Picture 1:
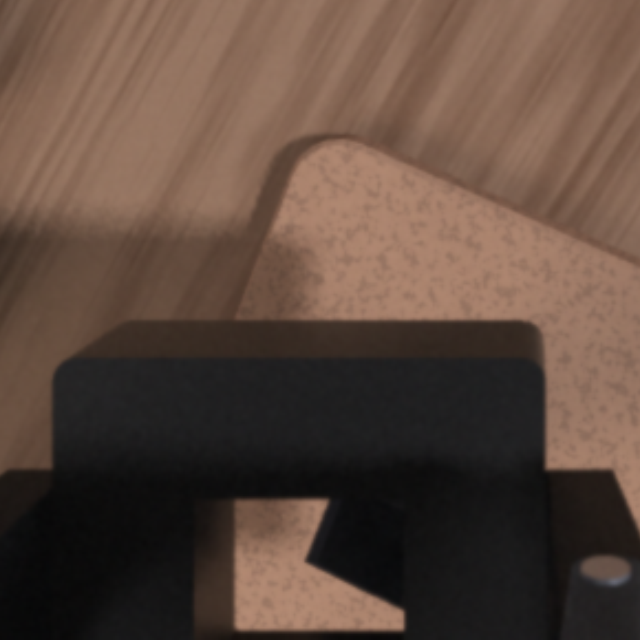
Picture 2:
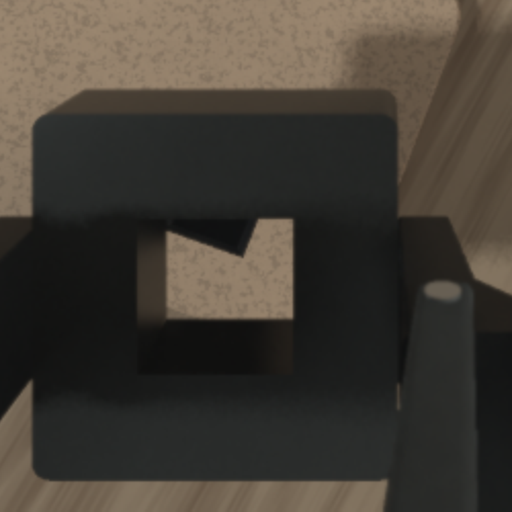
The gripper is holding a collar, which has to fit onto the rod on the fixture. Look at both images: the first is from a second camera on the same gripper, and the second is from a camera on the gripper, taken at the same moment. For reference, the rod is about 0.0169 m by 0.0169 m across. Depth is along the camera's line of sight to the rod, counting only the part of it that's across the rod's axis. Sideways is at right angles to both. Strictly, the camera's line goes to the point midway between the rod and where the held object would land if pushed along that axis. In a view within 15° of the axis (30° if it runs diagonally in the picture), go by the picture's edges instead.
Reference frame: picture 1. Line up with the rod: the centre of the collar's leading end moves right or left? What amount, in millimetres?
Right, 5.8 mm
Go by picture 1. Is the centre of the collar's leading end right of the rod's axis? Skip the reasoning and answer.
No
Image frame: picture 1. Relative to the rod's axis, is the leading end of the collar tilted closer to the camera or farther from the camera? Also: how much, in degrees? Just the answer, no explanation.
Farther, 9 degrees
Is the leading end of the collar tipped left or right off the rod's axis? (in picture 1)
Left
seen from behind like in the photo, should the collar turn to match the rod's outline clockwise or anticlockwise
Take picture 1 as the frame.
clockwise
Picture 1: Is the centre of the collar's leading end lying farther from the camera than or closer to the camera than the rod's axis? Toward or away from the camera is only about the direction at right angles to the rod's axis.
Closer
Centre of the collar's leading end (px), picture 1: [326, 537]
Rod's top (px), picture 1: [373, 544]
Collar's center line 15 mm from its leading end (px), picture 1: [302, 595]
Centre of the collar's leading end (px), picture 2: [235, 249]
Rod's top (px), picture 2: [218, 202]
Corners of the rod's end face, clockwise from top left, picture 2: [199, 157], [264, 181], [237, 247], [171, 224]
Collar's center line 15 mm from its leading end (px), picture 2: [217, 290]
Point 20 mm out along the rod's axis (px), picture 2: [213, 237]
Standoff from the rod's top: 9.1 mm
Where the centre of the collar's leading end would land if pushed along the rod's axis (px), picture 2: [236, 233]
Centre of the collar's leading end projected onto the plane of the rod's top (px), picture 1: [349, 502]
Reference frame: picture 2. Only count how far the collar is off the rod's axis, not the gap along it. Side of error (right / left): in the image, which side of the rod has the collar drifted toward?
Right
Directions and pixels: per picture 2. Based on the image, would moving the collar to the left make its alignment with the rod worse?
No
